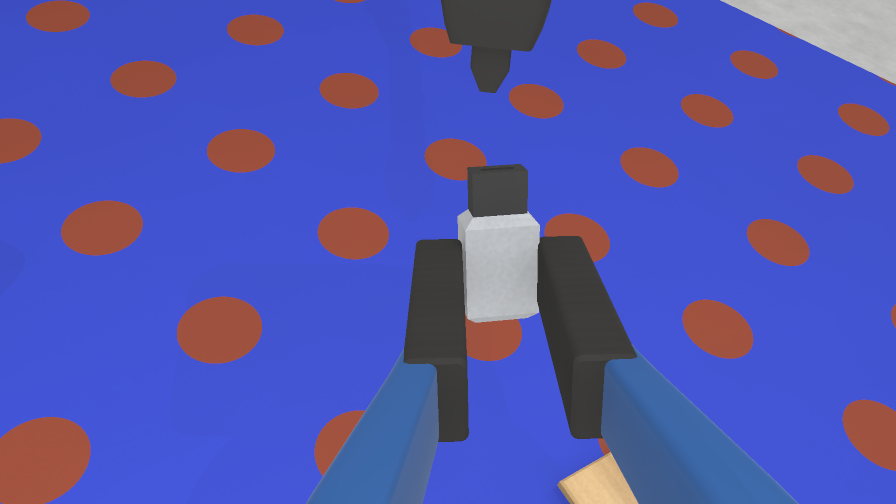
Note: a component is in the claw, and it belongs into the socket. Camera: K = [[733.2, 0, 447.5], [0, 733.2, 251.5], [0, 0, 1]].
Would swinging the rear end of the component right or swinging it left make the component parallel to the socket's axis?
left
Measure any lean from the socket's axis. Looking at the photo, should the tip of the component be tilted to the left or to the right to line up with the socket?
To the right.
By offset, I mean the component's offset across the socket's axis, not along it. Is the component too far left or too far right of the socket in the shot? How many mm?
Left, 1 mm
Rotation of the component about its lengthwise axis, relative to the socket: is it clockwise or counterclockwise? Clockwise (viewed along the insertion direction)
clockwise
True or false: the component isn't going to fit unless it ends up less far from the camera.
False
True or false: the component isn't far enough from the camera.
True
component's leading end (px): x=487, y=92
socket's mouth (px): x=497, y=168
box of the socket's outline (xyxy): [480, 167, 514, 170]
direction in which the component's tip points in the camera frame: [-0.07, 0.91, 0.40]
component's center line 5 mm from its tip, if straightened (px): x=486, y=50
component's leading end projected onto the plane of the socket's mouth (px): x=489, y=198
